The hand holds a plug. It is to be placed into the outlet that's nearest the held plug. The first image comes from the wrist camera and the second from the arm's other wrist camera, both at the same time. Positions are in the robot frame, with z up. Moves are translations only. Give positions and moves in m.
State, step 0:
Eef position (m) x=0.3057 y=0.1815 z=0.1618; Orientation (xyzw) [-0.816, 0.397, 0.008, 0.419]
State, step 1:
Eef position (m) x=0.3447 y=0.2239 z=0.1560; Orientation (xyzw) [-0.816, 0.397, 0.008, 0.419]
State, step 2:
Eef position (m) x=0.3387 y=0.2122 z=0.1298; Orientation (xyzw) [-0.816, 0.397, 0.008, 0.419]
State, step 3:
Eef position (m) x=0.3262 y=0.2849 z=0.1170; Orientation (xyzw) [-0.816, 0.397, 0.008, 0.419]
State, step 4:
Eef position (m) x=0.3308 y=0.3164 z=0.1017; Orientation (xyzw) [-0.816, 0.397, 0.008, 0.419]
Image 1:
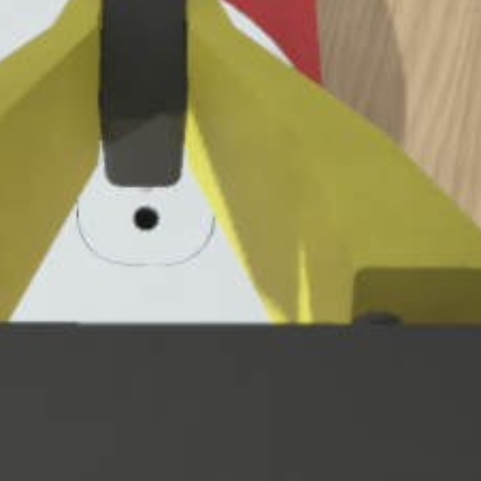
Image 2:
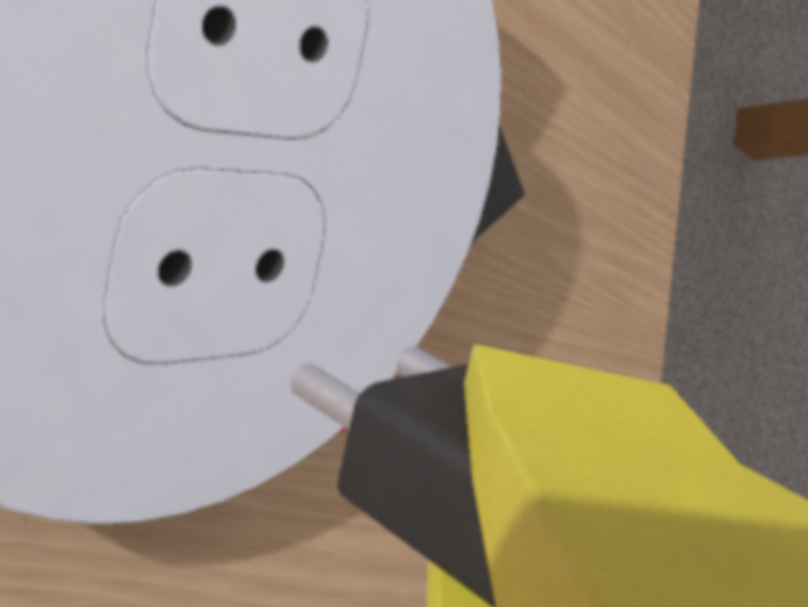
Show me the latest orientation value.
[-0.816, 0.397, 0.008, 0.419]

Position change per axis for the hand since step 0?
x=0.0251 y=0.1349 z=-0.0601

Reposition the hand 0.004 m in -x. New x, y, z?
x=0.3268 y=0.3164 z=0.1017
